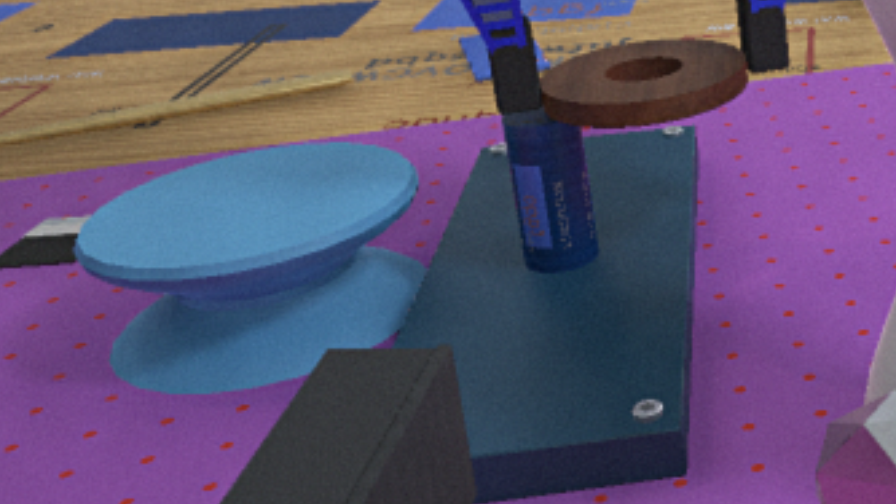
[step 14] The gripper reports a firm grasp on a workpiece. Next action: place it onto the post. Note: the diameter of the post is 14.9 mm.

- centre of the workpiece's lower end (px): (647, 92)
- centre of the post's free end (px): (540, 113)
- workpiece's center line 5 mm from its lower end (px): (644, 69)
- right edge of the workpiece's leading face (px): (747, 77)
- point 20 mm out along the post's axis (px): (525, 18)
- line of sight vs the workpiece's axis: 72°
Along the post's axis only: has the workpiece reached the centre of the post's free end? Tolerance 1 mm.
yes
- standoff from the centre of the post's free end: 0.4 mm
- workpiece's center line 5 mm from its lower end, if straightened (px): (644, 69)
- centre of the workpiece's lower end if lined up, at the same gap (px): (540, 112)
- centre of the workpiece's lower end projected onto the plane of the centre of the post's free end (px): (647, 94)
